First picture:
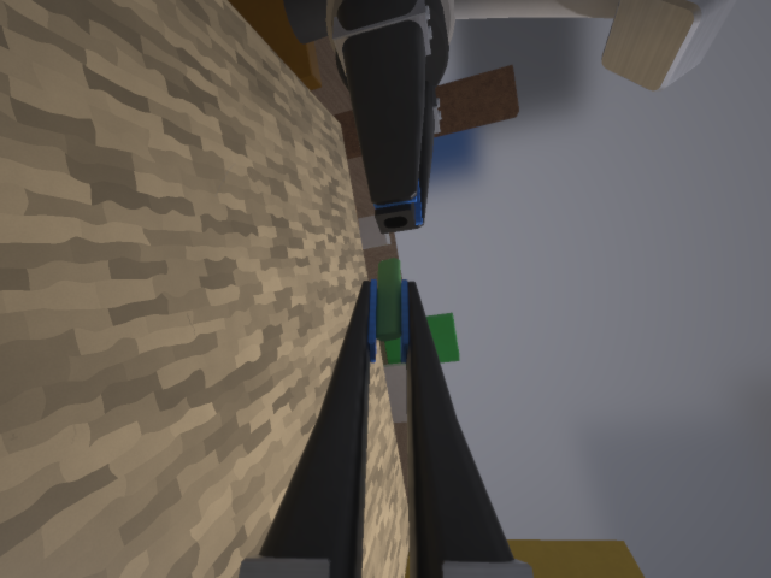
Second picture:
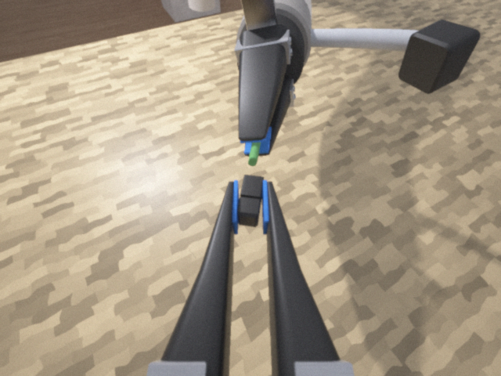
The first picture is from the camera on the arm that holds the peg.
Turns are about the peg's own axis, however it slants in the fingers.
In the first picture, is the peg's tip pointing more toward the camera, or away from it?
Away
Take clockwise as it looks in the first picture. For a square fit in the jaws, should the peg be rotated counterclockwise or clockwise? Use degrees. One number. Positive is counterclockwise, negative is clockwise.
-27
